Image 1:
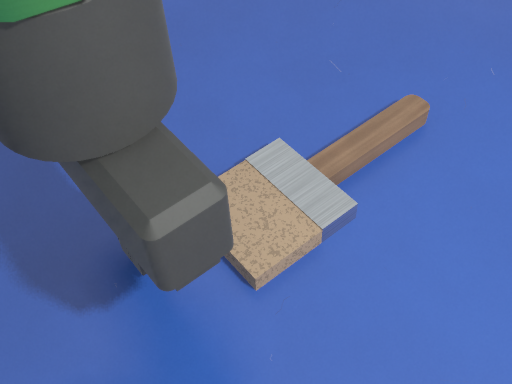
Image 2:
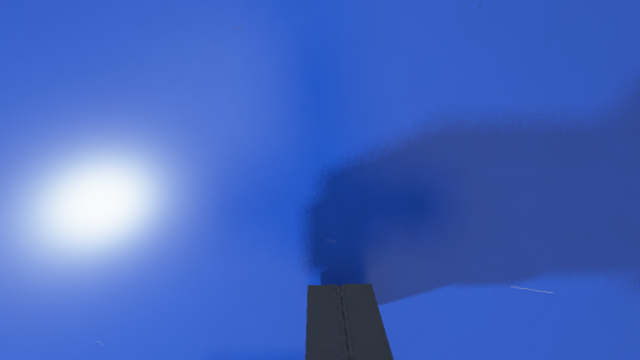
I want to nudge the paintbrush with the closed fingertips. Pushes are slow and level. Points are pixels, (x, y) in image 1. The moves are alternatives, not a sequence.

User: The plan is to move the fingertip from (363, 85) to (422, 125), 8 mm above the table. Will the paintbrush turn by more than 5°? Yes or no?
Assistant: Yes

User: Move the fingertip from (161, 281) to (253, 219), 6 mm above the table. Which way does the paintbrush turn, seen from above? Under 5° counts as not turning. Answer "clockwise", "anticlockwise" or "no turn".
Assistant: no turn

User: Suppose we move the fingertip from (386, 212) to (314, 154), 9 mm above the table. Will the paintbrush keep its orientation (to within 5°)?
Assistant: No

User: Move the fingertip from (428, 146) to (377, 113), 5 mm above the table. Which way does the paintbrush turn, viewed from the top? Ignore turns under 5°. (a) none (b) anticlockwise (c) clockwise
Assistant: b

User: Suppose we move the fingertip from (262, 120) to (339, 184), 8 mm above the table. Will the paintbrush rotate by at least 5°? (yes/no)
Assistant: yes

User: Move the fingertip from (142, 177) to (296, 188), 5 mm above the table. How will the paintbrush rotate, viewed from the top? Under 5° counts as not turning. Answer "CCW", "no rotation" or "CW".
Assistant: CCW

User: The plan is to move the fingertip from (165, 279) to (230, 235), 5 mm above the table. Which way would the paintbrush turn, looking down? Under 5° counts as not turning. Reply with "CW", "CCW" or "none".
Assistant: none

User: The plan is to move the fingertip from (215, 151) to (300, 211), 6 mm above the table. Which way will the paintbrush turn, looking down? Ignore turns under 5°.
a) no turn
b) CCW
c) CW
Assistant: b

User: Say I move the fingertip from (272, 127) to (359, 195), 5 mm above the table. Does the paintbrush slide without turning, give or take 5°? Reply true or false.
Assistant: false

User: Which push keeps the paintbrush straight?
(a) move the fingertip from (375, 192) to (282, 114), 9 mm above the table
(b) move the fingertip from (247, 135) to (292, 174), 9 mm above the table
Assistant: (b)

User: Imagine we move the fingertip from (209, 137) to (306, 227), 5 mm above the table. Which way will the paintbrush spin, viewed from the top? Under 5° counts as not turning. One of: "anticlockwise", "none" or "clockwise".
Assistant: anticlockwise

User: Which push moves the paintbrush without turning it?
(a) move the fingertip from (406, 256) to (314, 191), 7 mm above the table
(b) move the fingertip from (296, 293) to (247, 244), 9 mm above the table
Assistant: (a)
